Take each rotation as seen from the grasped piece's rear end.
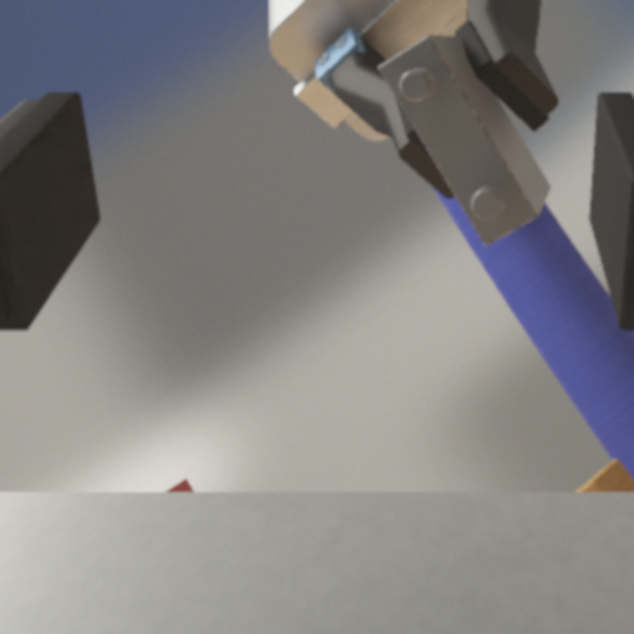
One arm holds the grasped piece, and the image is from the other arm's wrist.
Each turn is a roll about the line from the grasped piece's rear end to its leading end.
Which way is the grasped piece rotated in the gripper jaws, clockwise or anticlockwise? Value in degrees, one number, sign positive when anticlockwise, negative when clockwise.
+11
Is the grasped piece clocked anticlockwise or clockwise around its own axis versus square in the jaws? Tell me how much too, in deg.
11 deg anticlockwise
